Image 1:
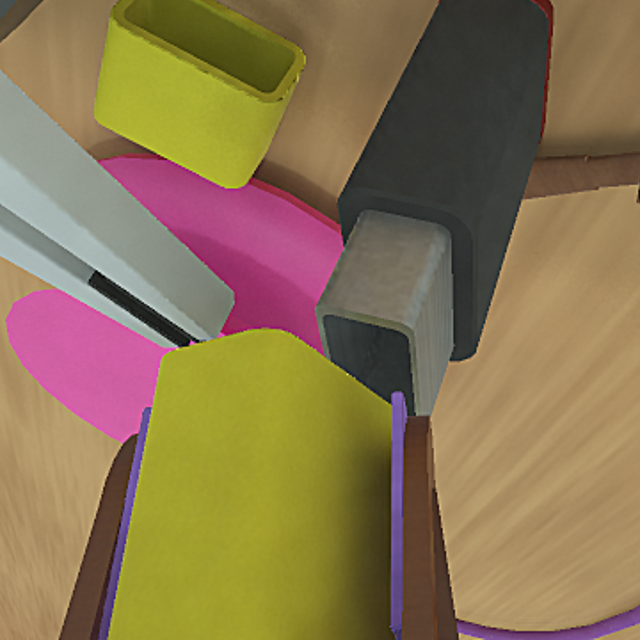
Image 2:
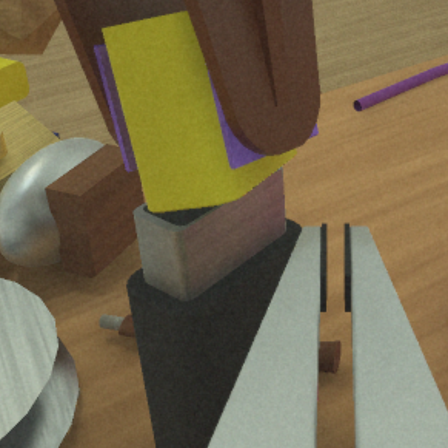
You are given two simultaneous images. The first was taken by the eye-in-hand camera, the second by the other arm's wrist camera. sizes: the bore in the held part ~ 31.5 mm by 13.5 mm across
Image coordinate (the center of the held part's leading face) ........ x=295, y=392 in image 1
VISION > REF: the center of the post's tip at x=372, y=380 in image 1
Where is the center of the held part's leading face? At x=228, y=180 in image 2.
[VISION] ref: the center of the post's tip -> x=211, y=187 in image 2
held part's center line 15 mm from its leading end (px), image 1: x=284, y=518
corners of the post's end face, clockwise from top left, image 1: x=312, y=301, x=413, y=325, x=423, y=446, x=339, y=424
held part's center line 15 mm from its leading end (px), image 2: x=210, y=101
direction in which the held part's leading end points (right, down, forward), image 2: [0.20, 0.96, 0.21]
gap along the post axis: 6 mm
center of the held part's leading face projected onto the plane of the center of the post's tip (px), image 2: x=231, y=206
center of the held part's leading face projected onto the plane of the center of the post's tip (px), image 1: x=313, y=353
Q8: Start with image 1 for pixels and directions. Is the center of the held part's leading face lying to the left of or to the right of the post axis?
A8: left
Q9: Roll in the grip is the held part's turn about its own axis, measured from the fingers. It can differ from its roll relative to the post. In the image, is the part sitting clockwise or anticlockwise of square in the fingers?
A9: anticlockwise
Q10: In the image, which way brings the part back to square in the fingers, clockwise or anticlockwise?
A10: clockwise
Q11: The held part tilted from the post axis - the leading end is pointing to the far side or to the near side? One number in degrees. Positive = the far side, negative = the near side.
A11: -1
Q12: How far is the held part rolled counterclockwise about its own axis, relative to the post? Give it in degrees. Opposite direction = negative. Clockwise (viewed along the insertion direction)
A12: 22
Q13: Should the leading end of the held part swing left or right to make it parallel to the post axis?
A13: right
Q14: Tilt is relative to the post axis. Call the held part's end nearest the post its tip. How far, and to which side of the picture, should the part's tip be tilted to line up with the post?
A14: 20° to the right
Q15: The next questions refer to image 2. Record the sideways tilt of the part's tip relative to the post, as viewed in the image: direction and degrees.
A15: Right, 7°
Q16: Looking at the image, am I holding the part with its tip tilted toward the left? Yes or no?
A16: No
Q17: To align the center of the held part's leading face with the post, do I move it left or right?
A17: left
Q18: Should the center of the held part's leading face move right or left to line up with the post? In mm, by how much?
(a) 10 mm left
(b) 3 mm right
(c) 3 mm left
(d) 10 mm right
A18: c
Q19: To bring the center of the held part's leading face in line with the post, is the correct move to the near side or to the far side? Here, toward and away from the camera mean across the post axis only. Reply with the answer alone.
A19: far side
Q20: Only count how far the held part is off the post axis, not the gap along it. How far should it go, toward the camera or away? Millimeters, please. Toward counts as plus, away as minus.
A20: -8 mm
